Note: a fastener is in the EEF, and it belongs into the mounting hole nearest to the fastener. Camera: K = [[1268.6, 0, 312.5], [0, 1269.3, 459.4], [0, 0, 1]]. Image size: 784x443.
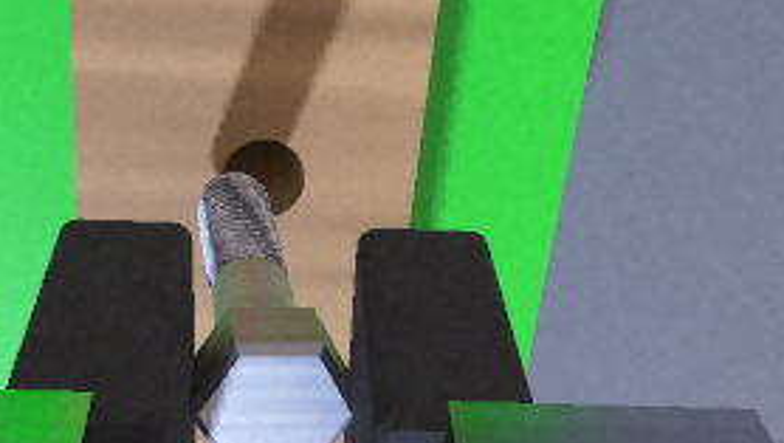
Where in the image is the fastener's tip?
[233, 205]
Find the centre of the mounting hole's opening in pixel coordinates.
[263, 179]
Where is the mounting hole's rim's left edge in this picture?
[222, 188]
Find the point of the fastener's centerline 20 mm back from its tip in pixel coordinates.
[256, 322]
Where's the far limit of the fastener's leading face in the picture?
[240, 237]
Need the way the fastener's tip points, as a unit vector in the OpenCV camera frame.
[-0.13, -0.56, 0.81]
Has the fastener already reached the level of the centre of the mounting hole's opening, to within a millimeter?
no
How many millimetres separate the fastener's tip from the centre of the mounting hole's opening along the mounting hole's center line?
2.8 mm
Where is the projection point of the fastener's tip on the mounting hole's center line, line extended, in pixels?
[266, 193]
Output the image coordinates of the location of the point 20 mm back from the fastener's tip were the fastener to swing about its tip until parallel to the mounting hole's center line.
[256, 326]
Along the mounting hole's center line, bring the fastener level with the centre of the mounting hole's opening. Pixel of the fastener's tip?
[230, 191]
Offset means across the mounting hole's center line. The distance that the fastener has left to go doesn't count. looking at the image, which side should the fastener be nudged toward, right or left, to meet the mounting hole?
right
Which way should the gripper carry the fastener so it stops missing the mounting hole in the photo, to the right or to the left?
It should carry it to the right.
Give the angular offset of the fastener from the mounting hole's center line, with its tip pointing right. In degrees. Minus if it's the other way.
0
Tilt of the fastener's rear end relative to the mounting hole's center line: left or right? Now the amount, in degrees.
0 deg
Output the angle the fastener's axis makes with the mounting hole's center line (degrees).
1
